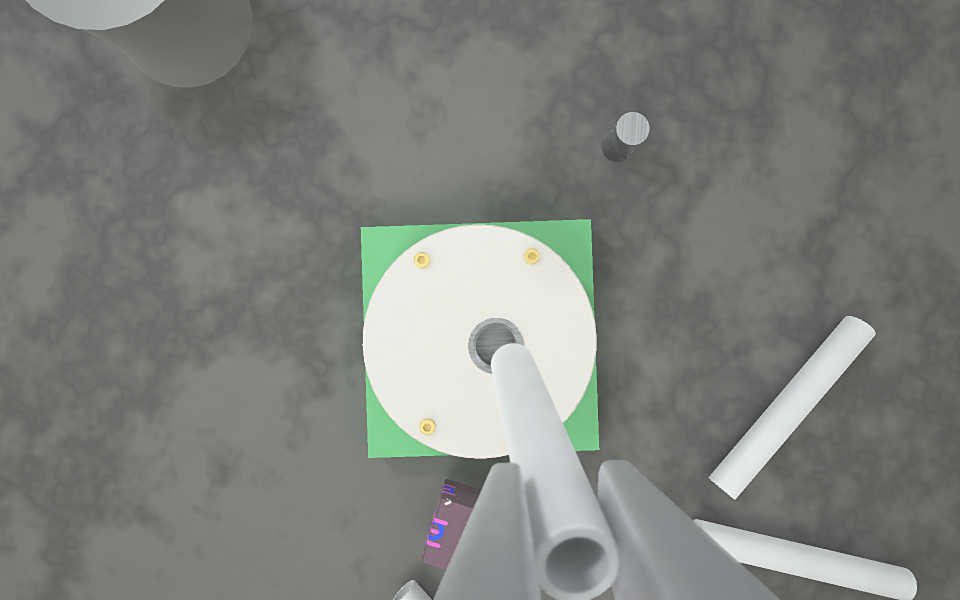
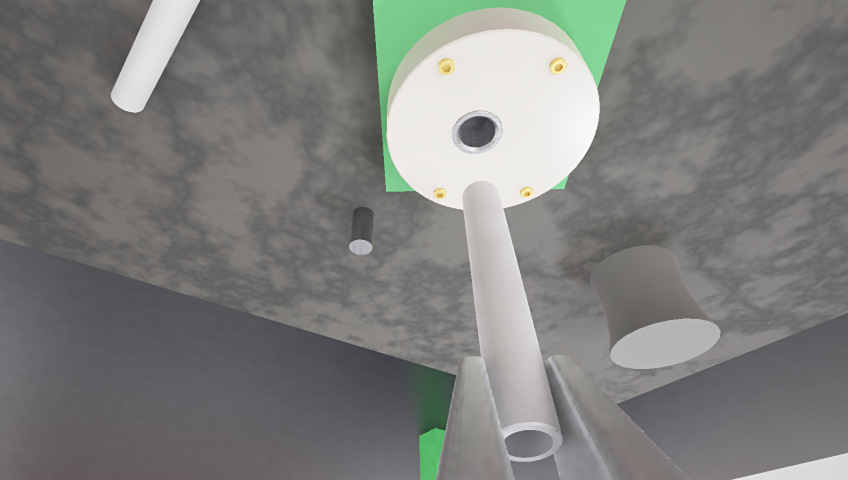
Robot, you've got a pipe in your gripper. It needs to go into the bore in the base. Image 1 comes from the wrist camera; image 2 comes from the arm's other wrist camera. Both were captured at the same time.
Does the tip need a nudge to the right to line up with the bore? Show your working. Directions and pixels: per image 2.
Tip at (480, 197), bore at (477, 134)
Gap along the axis ≈ 46.7 mm
Pushed straight in, it lands at (469, 128)
Its miss has a component of 7.3 px to the left
Scale that way ≈ 2.16 px/mm
Offset = 7.3 / 2.16 = 3.4 mm
Answer: yes
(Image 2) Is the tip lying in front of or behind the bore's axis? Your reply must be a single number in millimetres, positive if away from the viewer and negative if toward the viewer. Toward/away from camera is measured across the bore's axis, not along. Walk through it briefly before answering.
Tip at (480, 197), bore at (477, 134)
Gap along the axis ≈ 46.7 mm
Pushed straight in, it lands at (469, 128)
Its miss has a component of 6.9 px toward the viewer
Scale that way ≈ 1.78 px/mm
Offset = 6.9 / 1.78 = 3.9 mm
Answer: -3.9
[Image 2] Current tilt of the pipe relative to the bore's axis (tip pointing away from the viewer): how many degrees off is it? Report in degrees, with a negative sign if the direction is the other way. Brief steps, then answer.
If it were straight, the pipe would be seen about 44° from end-on
It's seen about 30° from end-on
Its rear end leans 44 - 30 = 14° toward the viewer, so its tip points away from the viewer
Answer: +14
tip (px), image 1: (512, 364)
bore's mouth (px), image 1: (496, 346)
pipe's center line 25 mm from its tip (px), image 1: (521, 390)
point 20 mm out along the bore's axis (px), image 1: (497, 349)
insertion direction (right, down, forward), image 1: [0.00, 0.01, 1.00]
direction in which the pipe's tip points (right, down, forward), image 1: [-0.05, -0.21, 0.98]
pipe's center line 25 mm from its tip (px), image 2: (487, 232)
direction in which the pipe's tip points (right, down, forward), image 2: [0.01, -0.59, 0.81]
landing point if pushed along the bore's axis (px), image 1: (506, 352)
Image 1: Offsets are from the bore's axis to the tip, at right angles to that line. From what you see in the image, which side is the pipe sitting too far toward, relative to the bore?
The right
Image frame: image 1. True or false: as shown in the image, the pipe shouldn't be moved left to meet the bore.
False
